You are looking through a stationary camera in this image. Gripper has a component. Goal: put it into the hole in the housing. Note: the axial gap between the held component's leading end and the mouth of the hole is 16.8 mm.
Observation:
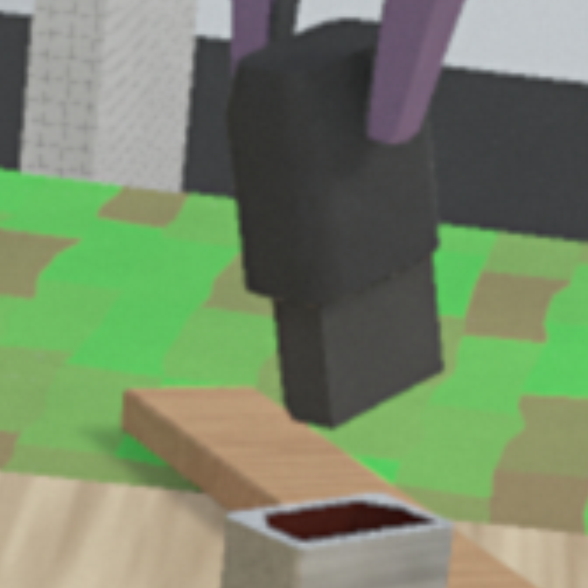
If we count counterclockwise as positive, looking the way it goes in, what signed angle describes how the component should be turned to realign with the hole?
-9.9°
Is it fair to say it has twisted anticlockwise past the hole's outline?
Yes
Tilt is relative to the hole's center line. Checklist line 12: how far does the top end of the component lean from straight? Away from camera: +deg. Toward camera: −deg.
-6.3°
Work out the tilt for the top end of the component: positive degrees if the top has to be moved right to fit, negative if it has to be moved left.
+11.2°
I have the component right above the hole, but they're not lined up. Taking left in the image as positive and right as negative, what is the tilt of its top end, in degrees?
11.2°
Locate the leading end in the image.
(355, 394)
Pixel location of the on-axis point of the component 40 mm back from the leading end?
(325, 95)
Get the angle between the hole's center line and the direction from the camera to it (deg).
73.5°
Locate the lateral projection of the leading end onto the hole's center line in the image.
(354, 395)
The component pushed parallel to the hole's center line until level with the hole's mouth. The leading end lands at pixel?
(342, 519)
